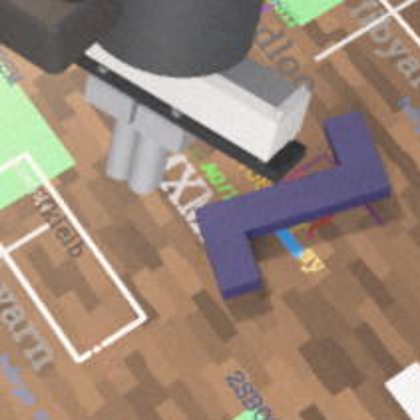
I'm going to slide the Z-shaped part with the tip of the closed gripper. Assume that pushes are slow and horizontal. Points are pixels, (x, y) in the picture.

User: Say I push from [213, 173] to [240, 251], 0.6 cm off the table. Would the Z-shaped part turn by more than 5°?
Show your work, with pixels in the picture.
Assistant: In the picture, it goes mostly down.
The center of mass is at [293, 202].
The push's line passes left of the center of mass.
Pushing down, left of the center of mass, turns it counterclockwise.
Answer: Yes.
